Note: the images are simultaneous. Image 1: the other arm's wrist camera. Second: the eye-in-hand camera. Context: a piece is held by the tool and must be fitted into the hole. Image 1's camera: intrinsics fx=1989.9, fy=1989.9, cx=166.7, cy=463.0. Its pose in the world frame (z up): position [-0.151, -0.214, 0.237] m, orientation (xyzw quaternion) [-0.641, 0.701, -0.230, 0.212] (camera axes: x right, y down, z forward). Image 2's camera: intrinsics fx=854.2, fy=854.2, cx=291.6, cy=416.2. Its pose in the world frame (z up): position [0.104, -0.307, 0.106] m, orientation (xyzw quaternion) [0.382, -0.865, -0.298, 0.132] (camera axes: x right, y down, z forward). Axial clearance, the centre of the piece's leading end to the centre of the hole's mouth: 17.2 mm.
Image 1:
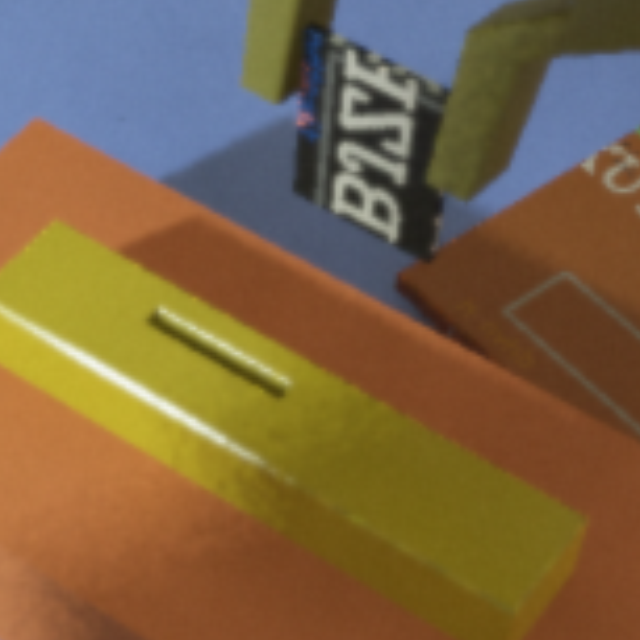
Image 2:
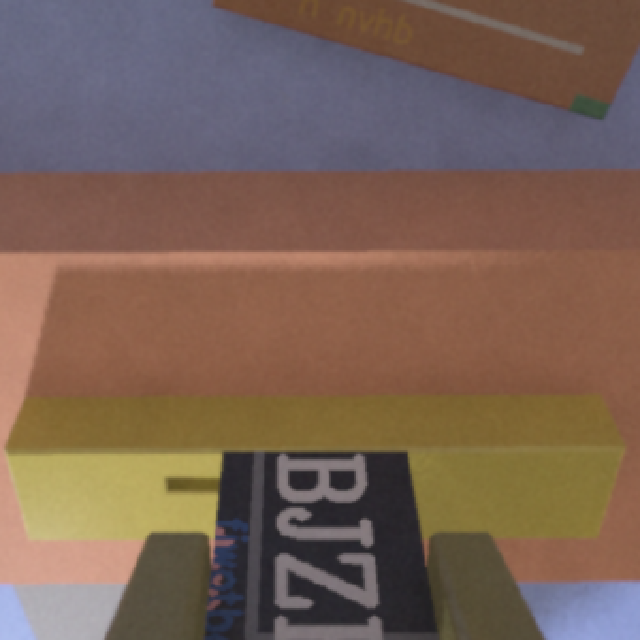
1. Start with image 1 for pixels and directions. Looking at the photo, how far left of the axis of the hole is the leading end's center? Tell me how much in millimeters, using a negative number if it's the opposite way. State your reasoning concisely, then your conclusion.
Leading end at (363, 225), hole at (217, 352)
Gap along the axis ≈ 17.2 mm
Pushed straight in, it lands at (354, 301)
Its miss has a component of 132.9 px right
Scale that way ≈ 6.54 px/mm
Offset = 132.9 / 6.54 = 20.3 mm
Answer: -20.3

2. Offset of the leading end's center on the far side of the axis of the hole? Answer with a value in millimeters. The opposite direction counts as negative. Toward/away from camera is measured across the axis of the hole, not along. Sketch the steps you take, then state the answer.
Image 1: leading end at (363, 225), hole at (217, 352)
Image 2: leading end at (315, 455), hole at (243, 485)
Let g be the gap along the axis, d the offset away from image 1's camera, and s the offset to the right in image 1
s ≈ 20.3 mm
In image 1 it looks 19.4 mm out along the axis: 0.64 g + 0.77 d - 0.04 s = 19.4
In image 2 it looks -4.4 mm out along the axis: 0.68 g - 0.59 d - 0.44 s = -4.4
Solving: g = 17.1 mm, d = 12.0 mm
Answer: 12.0

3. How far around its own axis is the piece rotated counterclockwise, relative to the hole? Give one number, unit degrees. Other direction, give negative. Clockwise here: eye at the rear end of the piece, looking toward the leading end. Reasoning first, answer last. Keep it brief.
Across its leading end, its midline runs from (296, 189) to (432, 261)
Matched to the hole, that would run from (296, 189) to (432, 261)
So it's rolled about 0°
Answer: 0
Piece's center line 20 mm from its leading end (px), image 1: (374, 125)
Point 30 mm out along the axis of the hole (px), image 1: (221, 215)
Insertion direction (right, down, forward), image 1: [0.00, 0.59, 0.80]
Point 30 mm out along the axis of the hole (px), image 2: (234, 637)
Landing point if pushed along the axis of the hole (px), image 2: (312, 379)
